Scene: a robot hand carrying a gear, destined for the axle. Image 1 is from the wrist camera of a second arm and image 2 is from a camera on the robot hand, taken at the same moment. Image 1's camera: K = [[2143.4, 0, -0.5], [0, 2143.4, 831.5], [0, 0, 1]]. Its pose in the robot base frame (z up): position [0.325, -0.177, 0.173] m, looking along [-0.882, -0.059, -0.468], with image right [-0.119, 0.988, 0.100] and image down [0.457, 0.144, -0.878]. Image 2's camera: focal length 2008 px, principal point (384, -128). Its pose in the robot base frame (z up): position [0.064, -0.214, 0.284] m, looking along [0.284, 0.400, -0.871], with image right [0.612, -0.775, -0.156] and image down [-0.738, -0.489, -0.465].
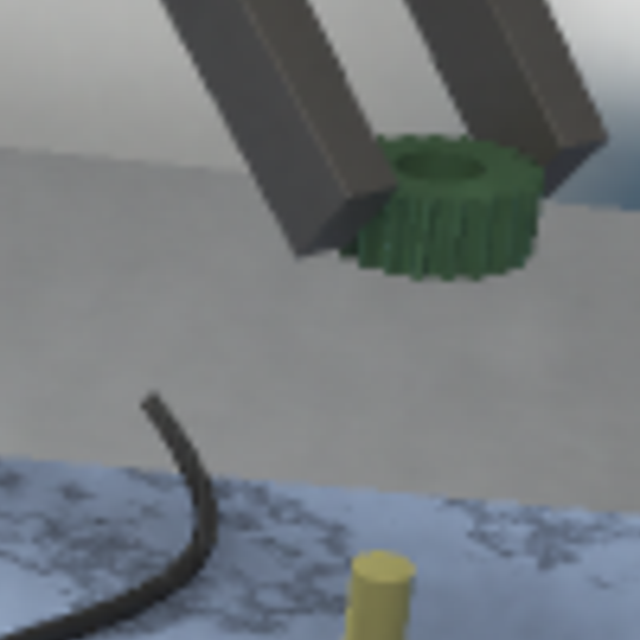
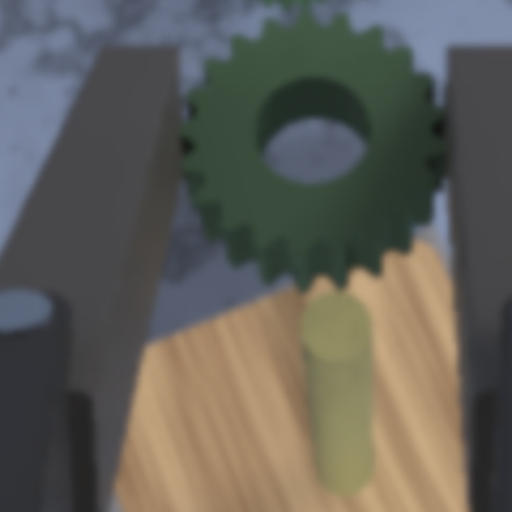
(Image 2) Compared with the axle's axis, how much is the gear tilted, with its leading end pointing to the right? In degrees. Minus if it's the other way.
0

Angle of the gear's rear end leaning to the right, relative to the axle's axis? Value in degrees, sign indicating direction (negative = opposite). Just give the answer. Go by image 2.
0

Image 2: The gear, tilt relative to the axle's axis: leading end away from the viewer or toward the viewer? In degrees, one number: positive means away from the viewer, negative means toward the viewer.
0
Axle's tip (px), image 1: (383, 566)
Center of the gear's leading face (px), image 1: (429, 243)
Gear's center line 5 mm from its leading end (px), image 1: (435, 197)
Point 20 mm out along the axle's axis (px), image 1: (402, 407)
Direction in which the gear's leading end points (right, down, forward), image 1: [-0.01, 0.81, 0.59]
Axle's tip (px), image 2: (336, 325)
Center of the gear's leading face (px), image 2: (315, 170)
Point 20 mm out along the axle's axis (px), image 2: (332, 252)
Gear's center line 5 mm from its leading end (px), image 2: (313, 145)
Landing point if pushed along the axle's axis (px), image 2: (326, 325)
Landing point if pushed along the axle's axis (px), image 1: (389, 564)

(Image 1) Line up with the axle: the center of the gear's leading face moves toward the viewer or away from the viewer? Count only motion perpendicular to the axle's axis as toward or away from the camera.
Toward

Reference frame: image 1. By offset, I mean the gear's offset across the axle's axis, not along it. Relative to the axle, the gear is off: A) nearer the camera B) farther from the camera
B
